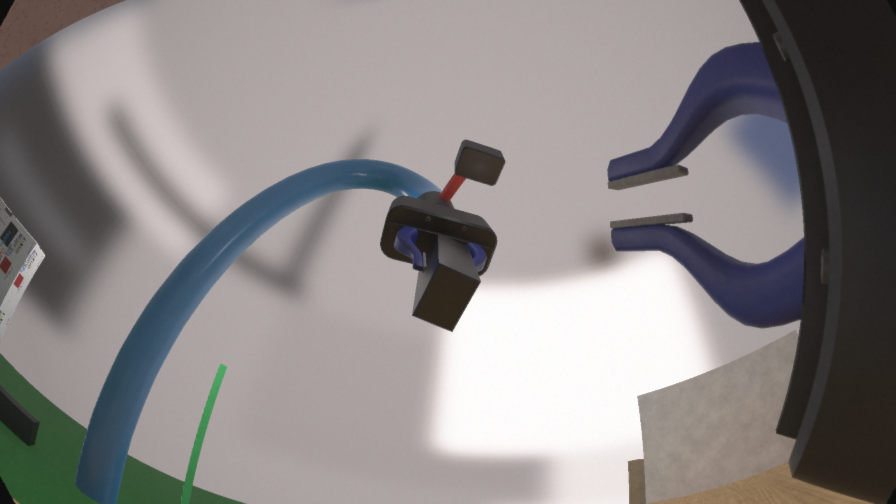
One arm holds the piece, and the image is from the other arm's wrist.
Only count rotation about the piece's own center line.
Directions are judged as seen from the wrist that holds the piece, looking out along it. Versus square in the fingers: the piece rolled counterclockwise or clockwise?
Counterclockwise
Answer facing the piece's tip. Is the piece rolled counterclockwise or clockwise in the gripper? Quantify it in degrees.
10° clockwise
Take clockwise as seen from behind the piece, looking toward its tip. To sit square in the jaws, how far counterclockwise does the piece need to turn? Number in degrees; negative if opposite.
-10
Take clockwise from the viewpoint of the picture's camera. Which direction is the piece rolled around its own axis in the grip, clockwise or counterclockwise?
Clockwise
